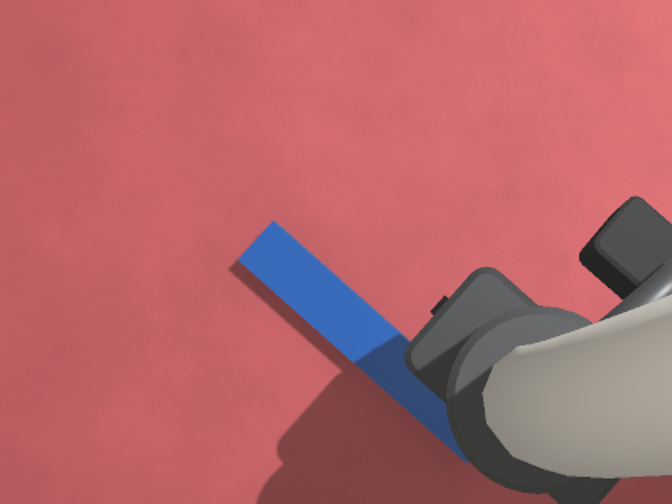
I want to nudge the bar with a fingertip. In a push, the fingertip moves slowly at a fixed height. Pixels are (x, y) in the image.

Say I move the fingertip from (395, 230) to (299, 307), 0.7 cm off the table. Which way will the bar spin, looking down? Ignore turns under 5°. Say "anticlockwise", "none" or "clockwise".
anticlockwise
